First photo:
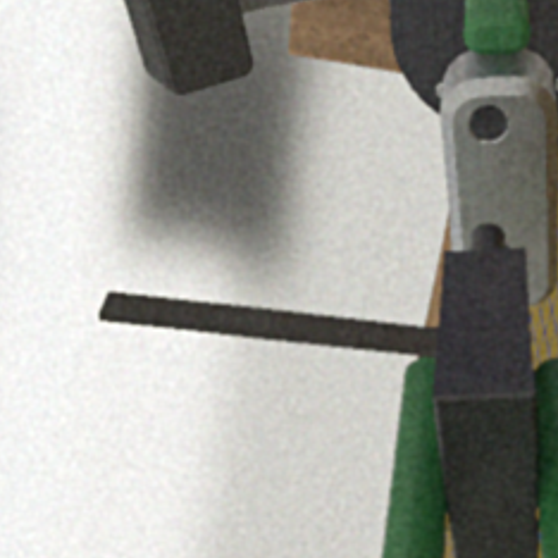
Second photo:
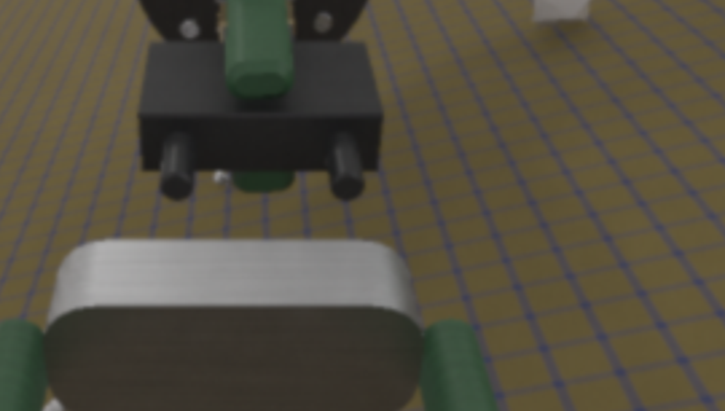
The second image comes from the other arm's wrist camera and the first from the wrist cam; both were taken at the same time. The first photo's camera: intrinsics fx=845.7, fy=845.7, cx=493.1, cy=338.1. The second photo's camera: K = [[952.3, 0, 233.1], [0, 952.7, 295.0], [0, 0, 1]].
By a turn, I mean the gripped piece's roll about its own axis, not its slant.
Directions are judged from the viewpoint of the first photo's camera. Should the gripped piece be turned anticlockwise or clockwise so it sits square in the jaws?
Clockwise
